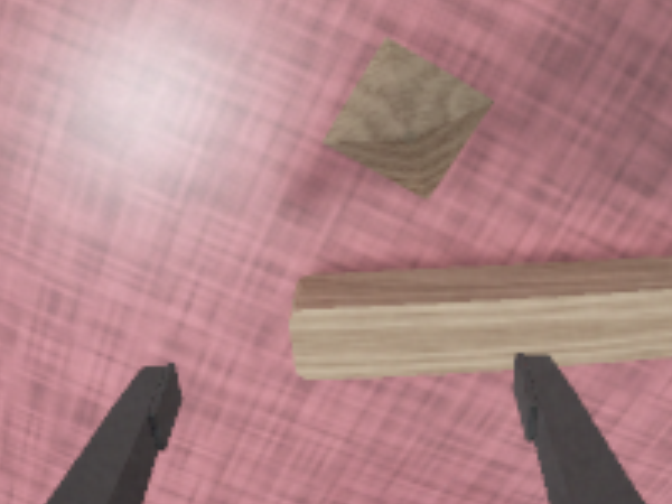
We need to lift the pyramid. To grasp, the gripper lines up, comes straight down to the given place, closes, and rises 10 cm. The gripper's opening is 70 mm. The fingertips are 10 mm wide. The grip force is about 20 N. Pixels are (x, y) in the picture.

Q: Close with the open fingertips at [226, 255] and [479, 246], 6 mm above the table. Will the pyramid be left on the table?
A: Yes
